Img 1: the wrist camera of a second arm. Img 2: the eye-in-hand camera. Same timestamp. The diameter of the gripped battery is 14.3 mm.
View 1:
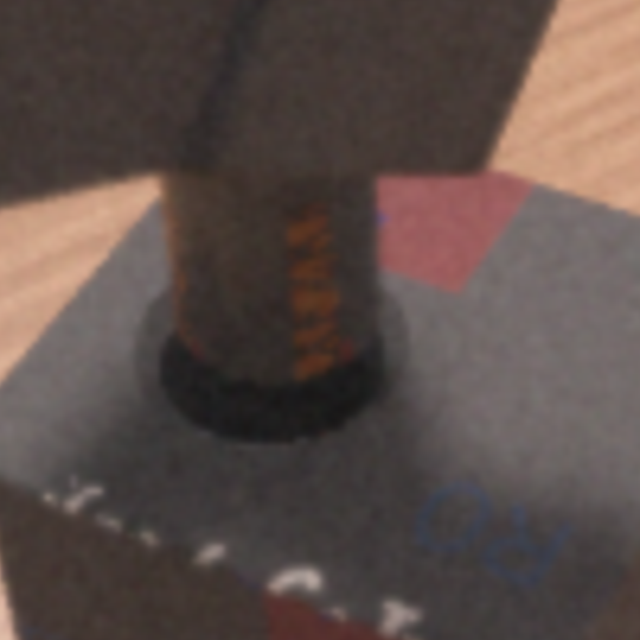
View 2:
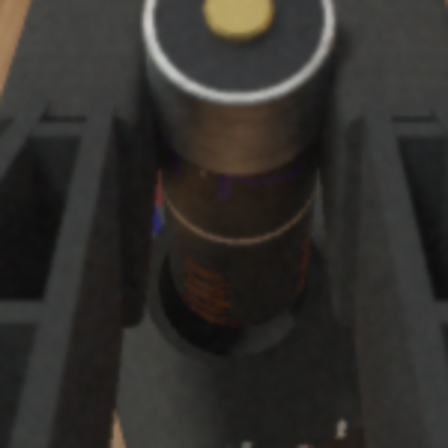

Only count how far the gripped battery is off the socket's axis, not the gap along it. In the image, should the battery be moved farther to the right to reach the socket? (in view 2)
No
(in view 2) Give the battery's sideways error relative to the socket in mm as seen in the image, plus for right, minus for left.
+1 mm
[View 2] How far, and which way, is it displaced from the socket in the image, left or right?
1 mm right
